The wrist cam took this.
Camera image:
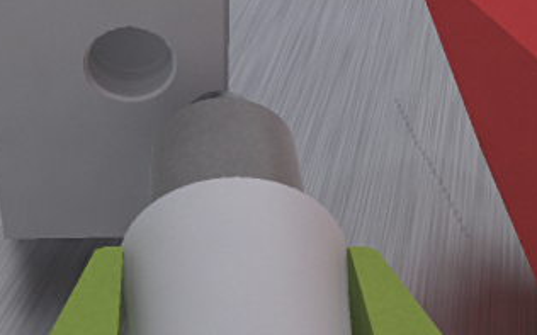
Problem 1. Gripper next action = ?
Shift the held workpiece 12.7 mm left and 9.5 mm towards the camera. Then guide it straight in.
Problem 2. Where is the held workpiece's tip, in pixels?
[220, 118]
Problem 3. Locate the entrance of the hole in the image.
[130, 65]
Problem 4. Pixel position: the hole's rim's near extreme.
[128, 29]
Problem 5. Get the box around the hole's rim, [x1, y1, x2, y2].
[86, 29, 172, 98]
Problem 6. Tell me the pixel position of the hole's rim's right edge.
[173, 64]
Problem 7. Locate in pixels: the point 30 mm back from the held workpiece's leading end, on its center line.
[237, 318]
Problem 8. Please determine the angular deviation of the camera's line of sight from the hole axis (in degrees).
40 degrees
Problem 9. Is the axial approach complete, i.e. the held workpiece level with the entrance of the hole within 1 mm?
yes
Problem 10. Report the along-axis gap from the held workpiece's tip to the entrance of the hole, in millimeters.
0.4 mm
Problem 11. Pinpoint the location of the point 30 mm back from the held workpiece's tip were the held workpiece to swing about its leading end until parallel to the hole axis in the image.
[238, 320]
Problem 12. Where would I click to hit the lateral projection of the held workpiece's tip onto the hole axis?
[129, 67]
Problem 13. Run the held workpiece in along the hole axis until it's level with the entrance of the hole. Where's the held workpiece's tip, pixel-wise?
[220, 116]
